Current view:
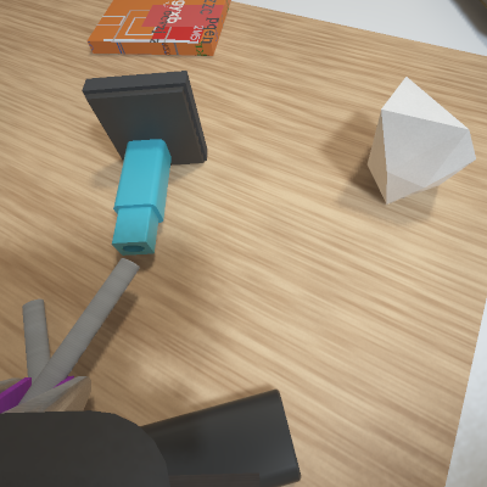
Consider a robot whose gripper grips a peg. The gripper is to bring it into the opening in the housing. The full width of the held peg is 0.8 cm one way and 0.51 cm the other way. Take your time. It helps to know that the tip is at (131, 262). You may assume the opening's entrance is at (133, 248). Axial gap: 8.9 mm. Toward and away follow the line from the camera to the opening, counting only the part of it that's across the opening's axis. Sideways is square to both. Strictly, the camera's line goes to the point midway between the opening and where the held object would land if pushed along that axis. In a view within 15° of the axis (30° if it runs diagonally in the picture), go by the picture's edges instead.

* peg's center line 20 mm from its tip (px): (96, 312)
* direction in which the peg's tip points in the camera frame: [0.43, -0.80, 0.42]
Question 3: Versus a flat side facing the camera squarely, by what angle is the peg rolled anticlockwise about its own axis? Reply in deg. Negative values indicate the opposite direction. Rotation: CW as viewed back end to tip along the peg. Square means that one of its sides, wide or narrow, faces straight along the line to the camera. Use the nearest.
29
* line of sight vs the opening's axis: 65°
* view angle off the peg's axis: 80°
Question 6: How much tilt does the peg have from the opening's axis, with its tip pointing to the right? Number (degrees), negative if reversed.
24
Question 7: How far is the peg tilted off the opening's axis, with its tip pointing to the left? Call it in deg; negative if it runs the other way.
-24
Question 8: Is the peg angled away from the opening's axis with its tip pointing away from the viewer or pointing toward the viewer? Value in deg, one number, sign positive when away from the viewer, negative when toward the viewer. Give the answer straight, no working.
-13
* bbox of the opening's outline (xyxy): [122, 245, 144, 252]
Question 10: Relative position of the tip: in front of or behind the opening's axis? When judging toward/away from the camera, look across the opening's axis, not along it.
in front
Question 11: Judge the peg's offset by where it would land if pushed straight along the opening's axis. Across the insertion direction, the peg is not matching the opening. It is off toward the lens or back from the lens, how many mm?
Toward the lens, 7 mm.
